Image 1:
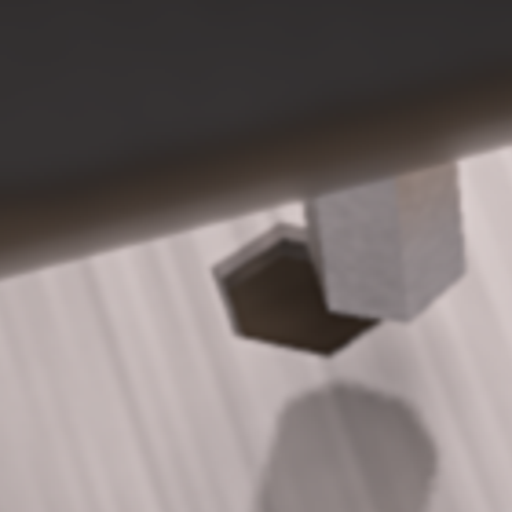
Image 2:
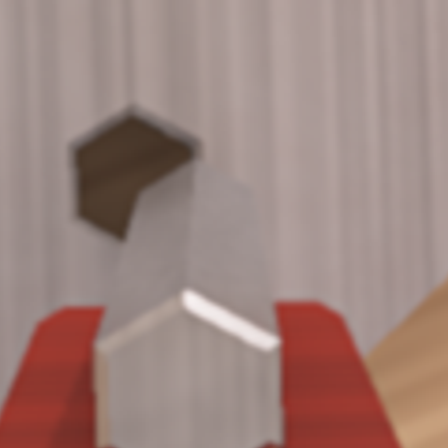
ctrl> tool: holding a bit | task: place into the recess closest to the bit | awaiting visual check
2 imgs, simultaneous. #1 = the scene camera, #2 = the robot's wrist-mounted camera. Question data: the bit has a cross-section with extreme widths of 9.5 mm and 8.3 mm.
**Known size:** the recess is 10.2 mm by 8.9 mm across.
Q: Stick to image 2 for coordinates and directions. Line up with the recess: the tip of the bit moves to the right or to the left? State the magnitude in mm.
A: Left, 4.0 mm
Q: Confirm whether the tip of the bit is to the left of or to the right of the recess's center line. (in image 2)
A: Right
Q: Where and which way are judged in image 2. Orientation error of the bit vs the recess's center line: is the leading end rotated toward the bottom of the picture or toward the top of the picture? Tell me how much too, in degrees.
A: Up, 9°
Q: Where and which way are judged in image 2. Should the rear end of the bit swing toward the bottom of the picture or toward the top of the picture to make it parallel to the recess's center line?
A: Up
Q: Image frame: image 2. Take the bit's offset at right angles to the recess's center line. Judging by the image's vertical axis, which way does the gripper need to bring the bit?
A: Up
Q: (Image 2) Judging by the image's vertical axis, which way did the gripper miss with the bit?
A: Down
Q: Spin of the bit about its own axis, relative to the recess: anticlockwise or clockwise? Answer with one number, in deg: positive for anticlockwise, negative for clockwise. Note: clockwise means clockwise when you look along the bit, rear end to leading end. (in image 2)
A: 0
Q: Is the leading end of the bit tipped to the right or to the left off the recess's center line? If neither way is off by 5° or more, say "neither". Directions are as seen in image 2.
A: Right
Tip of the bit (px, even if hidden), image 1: (387, 265)
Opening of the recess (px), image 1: (305, 289)
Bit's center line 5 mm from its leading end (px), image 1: (382, 215)
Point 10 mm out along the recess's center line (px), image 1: (313, 166)
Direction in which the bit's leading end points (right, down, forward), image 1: [0.09, 0.52, 0.85]
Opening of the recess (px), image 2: (136, 181)
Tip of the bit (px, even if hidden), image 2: (198, 223)
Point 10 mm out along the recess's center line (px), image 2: (153, 173)
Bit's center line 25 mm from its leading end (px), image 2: (195, 266)
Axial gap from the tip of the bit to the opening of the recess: 4.5 mm
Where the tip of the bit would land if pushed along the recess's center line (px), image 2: (189, 225)
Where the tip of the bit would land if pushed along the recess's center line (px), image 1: (383, 319)
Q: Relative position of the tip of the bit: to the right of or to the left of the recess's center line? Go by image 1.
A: Right
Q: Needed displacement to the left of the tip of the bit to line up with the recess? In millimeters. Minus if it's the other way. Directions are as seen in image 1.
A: +4.7
